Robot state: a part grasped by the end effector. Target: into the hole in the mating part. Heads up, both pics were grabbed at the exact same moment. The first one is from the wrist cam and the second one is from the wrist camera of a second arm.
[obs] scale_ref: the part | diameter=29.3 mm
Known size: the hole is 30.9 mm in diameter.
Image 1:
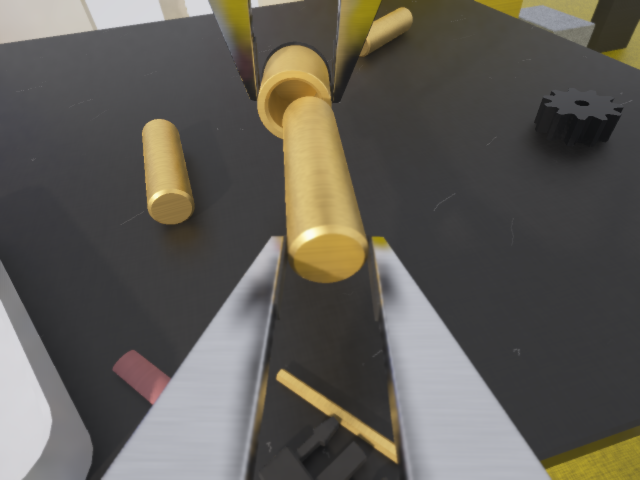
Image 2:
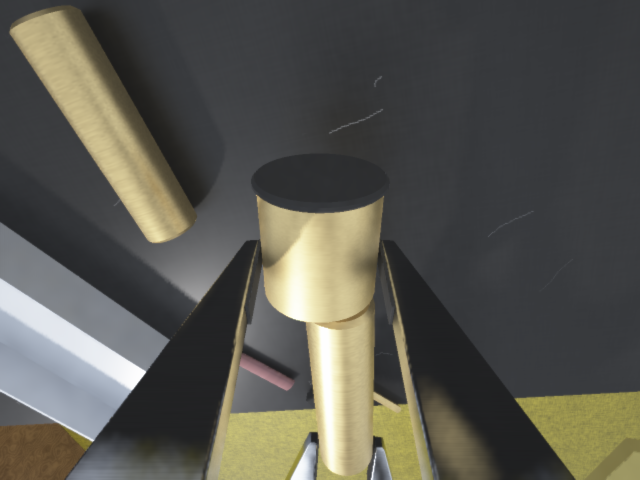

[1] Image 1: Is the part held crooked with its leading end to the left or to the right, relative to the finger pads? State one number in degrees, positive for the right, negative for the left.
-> -6
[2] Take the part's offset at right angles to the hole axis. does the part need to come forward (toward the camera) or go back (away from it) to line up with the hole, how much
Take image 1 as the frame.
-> forward, 2.3 mm
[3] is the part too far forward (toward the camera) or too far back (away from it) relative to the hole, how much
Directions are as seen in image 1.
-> too far back, 2.3 mm
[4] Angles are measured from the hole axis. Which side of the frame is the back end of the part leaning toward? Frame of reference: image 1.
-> Right
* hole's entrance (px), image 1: (294, 108)
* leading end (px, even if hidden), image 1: (308, 120)
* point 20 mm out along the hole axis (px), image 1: (293, 124)
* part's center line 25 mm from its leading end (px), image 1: (311, 142)
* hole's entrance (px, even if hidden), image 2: (319, 285)
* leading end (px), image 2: (339, 300)
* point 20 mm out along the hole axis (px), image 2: (319, 323)
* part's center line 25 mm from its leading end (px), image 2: (341, 343)
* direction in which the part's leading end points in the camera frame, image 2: [-0.06, -0.85, -0.52]
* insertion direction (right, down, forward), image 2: [0.01, -0.86, -0.51]
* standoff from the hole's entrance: 9.9 mm
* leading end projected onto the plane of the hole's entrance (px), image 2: (340, 281)
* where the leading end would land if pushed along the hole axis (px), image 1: (308, 112)
